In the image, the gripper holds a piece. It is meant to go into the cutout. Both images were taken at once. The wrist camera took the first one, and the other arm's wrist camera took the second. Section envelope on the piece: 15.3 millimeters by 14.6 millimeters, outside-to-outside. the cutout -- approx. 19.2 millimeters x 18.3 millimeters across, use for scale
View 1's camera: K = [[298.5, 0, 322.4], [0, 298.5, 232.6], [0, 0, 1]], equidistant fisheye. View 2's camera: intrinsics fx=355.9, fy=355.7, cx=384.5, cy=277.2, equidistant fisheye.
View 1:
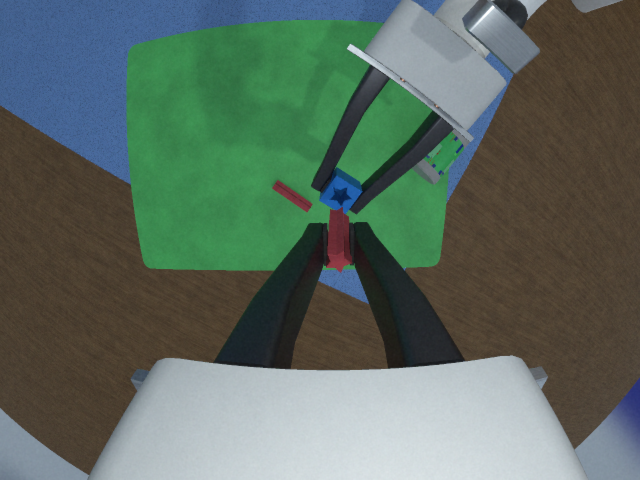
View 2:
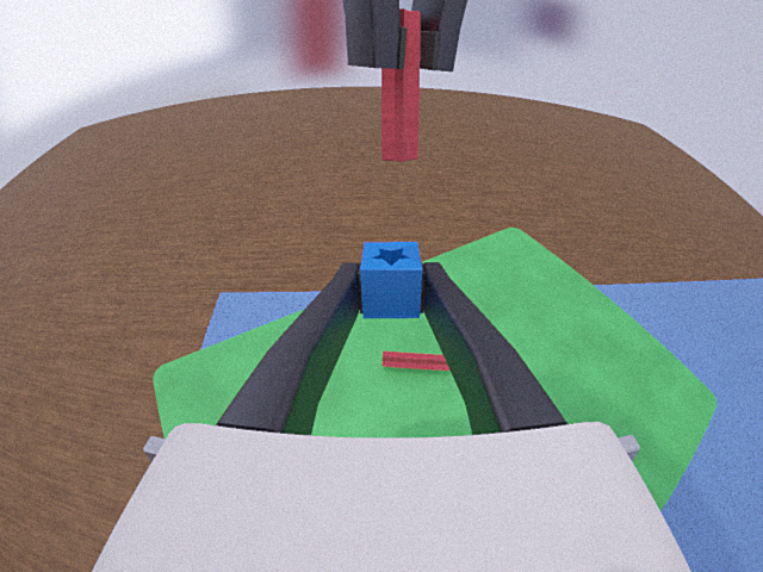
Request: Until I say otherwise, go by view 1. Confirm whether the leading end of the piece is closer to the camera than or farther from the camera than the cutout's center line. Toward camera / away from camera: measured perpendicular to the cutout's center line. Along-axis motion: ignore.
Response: Closer
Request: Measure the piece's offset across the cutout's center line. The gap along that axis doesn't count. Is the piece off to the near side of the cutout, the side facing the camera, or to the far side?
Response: near
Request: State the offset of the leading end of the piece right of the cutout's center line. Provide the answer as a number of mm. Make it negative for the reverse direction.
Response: -2.3
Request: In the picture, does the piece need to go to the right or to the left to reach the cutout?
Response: It needs to go to the right.
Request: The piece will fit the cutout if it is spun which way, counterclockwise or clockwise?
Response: clockwise
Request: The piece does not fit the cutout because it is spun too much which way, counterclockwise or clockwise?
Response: counterclockwise
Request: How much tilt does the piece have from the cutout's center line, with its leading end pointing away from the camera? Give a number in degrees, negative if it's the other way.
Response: 1
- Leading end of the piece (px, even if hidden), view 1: [338, 215]
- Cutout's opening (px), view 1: [340, 196]
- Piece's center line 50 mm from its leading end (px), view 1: [338, 250]
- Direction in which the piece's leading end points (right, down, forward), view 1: [0.05, -0.47, 0.88]
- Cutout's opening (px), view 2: [391, 254]
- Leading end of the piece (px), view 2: [398, 158]
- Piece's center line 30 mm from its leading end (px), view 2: [399, 88]
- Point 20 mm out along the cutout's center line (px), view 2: [390, 215]
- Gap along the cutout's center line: 46.1 mm
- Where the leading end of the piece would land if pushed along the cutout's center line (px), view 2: [398, 255]
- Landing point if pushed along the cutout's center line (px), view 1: [337, 193]
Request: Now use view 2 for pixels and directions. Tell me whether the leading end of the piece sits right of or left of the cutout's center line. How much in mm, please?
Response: Right, 3.6 mm
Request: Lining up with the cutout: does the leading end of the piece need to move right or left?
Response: Left
